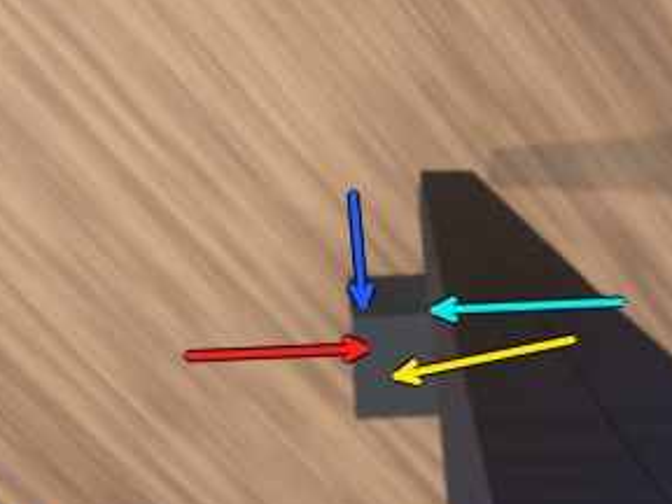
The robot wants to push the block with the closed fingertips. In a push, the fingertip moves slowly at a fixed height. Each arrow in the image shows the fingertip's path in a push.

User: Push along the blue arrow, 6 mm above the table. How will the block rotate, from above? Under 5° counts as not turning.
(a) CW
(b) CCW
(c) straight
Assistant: b
